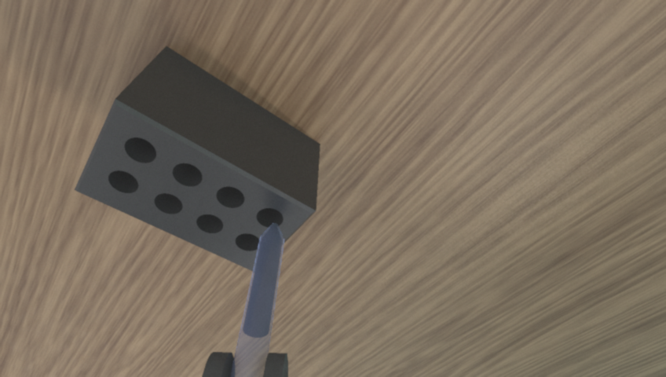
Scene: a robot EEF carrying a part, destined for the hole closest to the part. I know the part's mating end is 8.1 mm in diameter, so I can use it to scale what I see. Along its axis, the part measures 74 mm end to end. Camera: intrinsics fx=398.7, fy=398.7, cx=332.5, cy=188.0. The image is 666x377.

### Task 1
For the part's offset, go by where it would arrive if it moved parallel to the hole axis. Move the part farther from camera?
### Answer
No
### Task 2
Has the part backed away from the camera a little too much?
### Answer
Yes
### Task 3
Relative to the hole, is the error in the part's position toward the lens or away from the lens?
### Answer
Away from the lens
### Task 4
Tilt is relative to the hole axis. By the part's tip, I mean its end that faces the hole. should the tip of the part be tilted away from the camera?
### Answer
no
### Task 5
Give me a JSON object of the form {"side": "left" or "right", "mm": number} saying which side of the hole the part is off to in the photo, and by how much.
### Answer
{"side": "right", "mm": 2.1}
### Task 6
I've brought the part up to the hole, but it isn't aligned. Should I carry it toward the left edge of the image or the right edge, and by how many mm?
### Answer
The left edge, 2.1 mm
